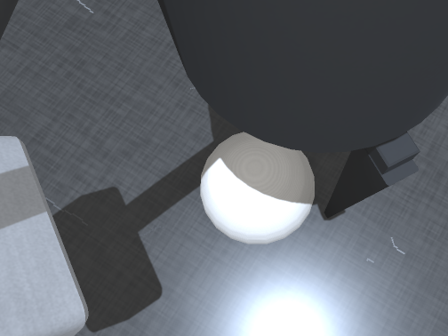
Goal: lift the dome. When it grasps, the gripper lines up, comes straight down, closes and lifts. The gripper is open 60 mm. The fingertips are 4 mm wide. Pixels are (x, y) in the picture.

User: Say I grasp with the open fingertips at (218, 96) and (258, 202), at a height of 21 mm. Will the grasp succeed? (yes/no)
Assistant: no
